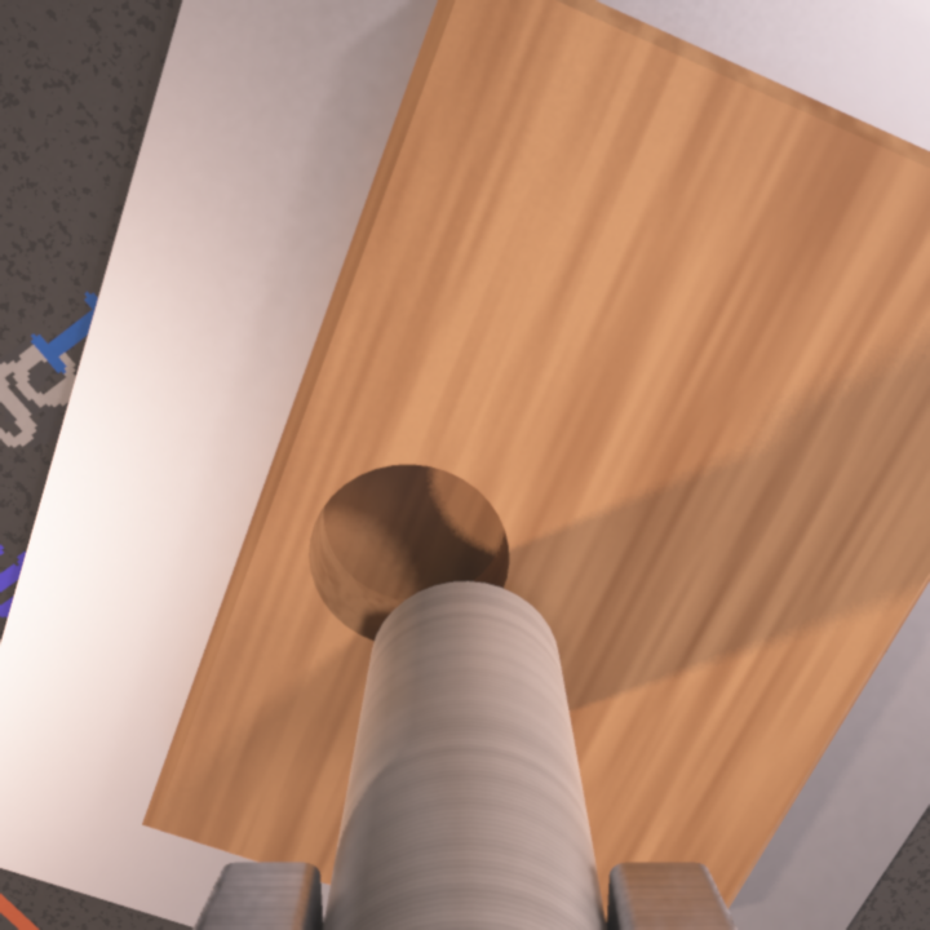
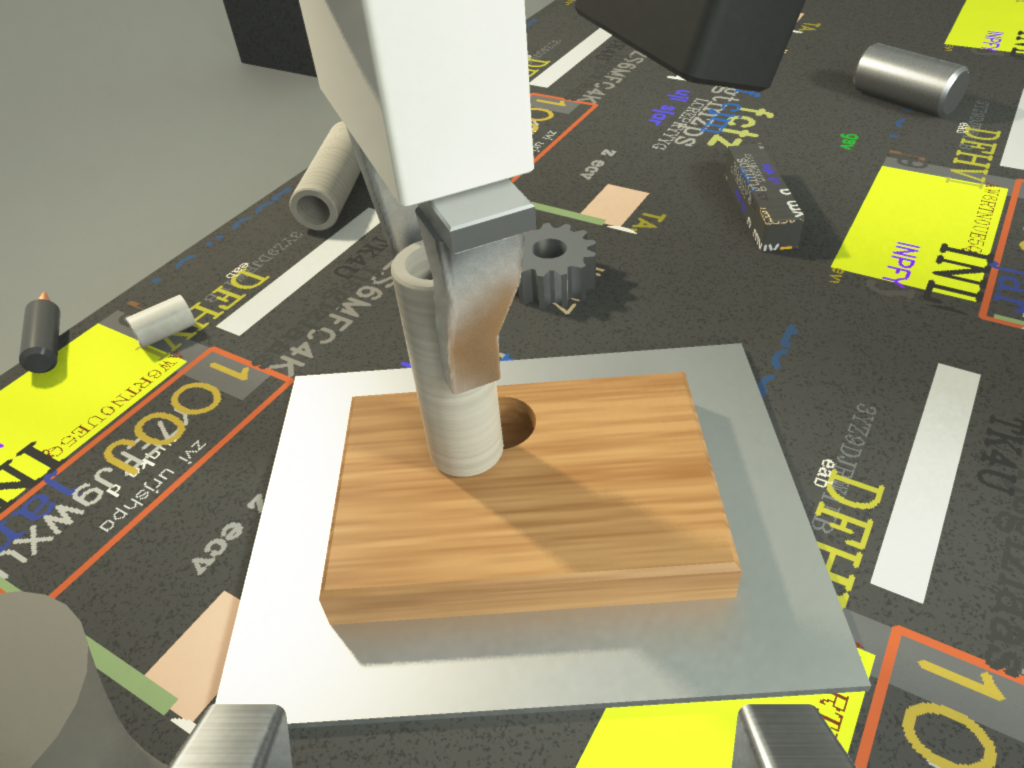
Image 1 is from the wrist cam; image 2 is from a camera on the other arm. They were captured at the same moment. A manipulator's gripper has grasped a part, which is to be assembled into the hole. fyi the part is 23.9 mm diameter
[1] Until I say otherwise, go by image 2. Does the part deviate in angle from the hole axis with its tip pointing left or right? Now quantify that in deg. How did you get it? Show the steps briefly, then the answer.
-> Tip at (466,448)
20 mm back along its center line: (459,404)
If it were straight, that would be at (459,404)
The difference has a component of 0.0 px left
At about 3.29 px/mm, that's 0.0 / 3.29 = 0.0 mm
Its back end leans asin(0.0 / 20) = 0° that way
Answer: 0°
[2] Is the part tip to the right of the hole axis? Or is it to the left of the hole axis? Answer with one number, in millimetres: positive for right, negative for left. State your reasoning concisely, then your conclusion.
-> Tip at (466,448), hole at (499,422)
Gap along the axis ≈ 1.3 mm
Pushed straight in, it lands at (466,450)
Its miss has a component of 36.0 px left
Scale that way ≈ 3.05 px/mm
Offset = 36.0 / 3.05 = 11.8 mm
Answer: -11.8
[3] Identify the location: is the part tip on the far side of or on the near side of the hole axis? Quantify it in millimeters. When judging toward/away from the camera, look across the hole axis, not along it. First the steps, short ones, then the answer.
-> Image 2: tip at (466,448), hole at (499,422)
Image 1: tip at (465,667), hole at (409,558)
Let g be the gap along the axis, d the offset away from image 2's camera, and s the offset to the right in image 2
s ≈ -11.8 mm
In image 2 it looks -7.0 mm out along the axis: 0.7 g + 0.72 d + 0.02 s = -7.0
In image 1 it looks 8.7 mm across the axis (right is positive): -0.99 d + 0.15 s = 8.7
Solving: g = 1.2 mm, d = -10.6 mm
Answer: 10.6 mm to the near side
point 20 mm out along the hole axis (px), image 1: (399,639)
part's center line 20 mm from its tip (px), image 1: (465,763)
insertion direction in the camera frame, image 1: [0.00, -0.33, 0.95]
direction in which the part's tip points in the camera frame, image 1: [0.00, -0.33, 0.95]
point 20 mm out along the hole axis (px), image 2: (494,378)
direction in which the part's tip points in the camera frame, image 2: [0.07, 0.73, 0.68]
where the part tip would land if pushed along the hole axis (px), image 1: (465,661)
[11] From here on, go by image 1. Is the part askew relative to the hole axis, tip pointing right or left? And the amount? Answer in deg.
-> 0°
